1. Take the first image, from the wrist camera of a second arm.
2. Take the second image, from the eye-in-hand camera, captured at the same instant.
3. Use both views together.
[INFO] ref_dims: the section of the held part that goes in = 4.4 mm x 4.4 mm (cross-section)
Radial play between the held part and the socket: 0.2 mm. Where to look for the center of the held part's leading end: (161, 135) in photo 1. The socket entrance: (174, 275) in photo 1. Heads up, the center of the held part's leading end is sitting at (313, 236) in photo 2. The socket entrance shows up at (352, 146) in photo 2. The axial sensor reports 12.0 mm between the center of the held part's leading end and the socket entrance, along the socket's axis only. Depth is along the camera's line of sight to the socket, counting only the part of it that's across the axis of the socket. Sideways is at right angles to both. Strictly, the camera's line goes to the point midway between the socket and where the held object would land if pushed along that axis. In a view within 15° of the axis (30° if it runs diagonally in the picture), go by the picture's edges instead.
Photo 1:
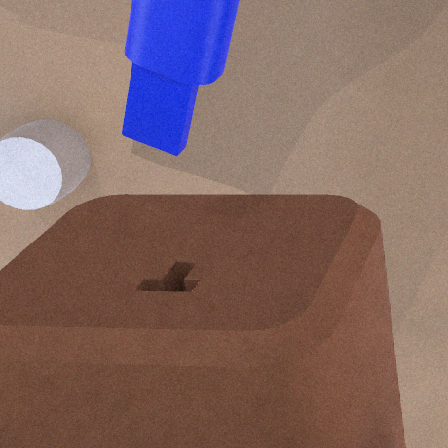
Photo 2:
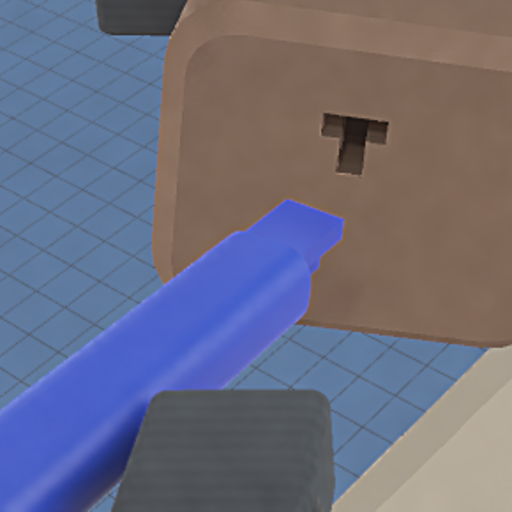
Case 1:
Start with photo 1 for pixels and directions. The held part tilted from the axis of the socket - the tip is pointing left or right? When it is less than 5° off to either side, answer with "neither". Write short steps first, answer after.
Tip at (161, 135)
10 mm back along its center line: (184, 12)
If it were straight, that would be at (129, 1)
The difference has a component of 49.9 px right
At about 14.86 px/mm, that's 49.9 / 14.86 = 3.4 mm
Its back end leans asin(3.4 / 10) = 20° that way, so its tip points left
Answer: left
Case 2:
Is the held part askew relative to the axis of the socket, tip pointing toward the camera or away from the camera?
away
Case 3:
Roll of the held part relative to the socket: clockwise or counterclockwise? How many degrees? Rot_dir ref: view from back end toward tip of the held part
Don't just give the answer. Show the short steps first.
Across its tip, its midline runs from (134, 124) to (189, 145)
Matched to the socket, that would run from (134, 124) to (189, 145)
So it's rolled about 0°
Answer: 0°
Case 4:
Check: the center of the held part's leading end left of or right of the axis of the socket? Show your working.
Tip at (161, 135), socket at (174, 275)
Gap along the axis ≈ 12.0 mm
Pushed straight in, it lands at (194, 272)
Its miss has a component of 19.5 px right
Scale that way ≈ 12.71 px/mm
Offset = 19.5 / 12.71 = 1.5 mm
Answer: right
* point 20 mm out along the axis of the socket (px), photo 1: (114, 32)
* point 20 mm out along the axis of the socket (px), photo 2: (322, 297)
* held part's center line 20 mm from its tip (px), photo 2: (136, 383)
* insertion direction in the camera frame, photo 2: [-0.01, -0.41, 0.91]
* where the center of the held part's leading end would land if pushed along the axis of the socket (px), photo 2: (332, 151)
